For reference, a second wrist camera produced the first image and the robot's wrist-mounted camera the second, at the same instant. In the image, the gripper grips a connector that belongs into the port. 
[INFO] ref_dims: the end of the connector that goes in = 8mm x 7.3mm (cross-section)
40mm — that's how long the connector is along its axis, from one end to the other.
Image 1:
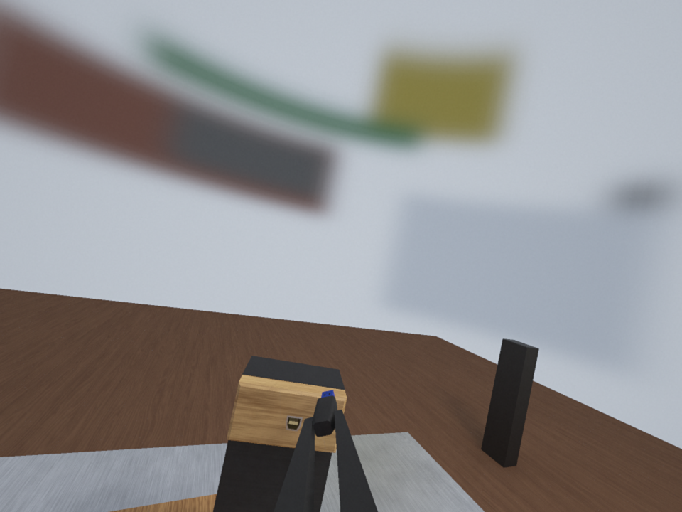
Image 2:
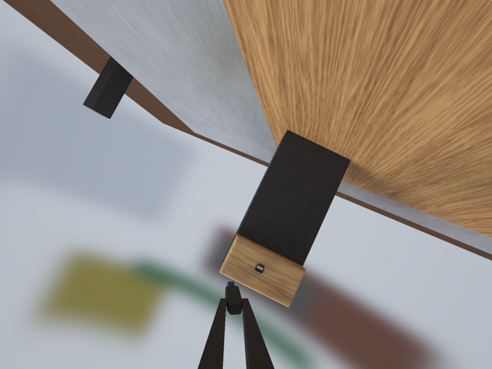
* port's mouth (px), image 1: (293, 423)
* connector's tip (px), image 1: (328, 395)
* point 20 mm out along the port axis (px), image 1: (292, 441)
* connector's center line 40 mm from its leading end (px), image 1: (323, 428)
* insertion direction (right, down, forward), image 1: [-0.13, -0.01, 0.99]
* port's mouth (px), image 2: (260, 268)
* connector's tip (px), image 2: (230, 285)
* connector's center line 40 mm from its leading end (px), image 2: (235, 309)
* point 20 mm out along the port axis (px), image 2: (261, 275)
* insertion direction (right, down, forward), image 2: [-0.01, 0.08, 1.00]
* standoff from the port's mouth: 5.5 mm
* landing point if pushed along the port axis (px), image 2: (230, 282)
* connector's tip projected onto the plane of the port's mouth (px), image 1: (328, 392)
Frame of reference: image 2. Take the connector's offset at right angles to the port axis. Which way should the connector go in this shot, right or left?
It should go right.
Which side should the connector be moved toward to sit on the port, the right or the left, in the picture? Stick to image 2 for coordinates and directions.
right
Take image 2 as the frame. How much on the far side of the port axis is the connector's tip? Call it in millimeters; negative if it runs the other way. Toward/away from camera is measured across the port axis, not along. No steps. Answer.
13.3
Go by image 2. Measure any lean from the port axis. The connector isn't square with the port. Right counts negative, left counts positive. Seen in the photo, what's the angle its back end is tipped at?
-9°
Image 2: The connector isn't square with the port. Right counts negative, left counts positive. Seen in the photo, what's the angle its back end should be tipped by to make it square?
9°
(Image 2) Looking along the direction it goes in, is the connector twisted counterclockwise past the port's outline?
Yes.
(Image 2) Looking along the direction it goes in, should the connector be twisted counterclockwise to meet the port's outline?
No.
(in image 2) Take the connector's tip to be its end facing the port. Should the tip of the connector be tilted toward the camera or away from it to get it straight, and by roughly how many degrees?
Away from the camera, 4°
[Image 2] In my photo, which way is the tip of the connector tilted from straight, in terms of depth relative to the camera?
Toward the camera
